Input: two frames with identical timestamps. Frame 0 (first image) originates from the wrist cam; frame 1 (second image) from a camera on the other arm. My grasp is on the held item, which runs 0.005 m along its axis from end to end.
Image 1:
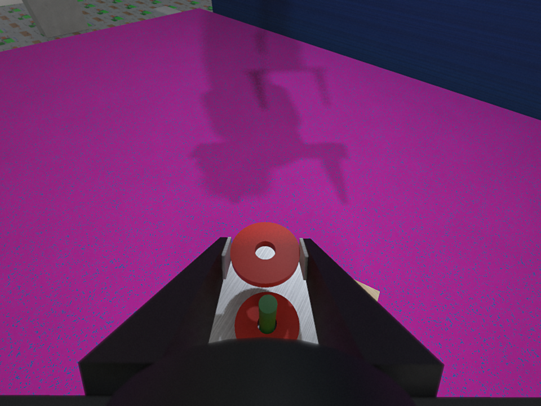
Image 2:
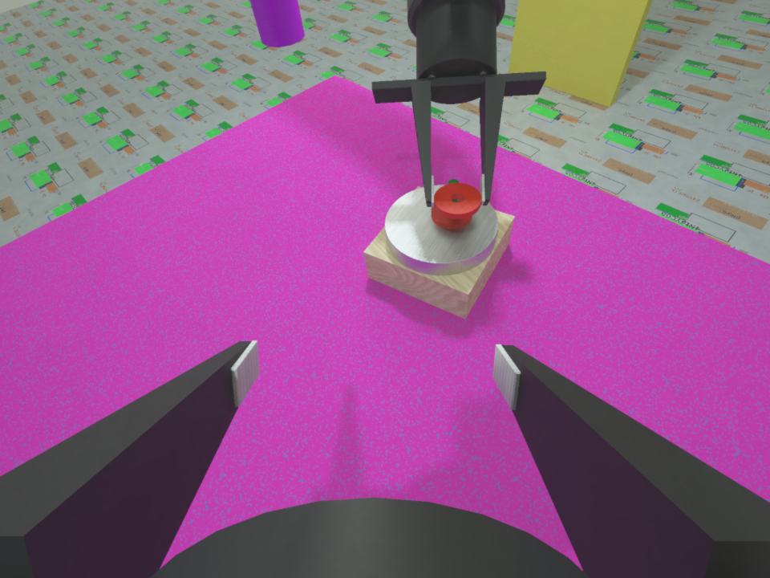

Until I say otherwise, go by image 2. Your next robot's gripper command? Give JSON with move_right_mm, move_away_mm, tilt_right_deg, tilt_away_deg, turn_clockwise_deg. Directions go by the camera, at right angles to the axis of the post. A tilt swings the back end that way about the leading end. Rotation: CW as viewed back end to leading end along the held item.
{"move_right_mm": -3.5, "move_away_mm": 22.7, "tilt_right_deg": 0, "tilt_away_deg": 0, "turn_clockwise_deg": 0}
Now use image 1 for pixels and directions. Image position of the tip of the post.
(268, 303)
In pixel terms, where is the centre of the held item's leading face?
(265, 255)
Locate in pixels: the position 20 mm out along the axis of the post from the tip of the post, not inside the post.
(268, 283)
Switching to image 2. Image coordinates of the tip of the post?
(453, 182)
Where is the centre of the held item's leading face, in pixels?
(457, 203)
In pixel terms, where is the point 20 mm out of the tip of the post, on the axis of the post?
(454, 158)
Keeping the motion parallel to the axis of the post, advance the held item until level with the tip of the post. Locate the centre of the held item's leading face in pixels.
(457, 203)
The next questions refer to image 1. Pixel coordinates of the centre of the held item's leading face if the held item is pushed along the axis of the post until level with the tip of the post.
(265, 255)
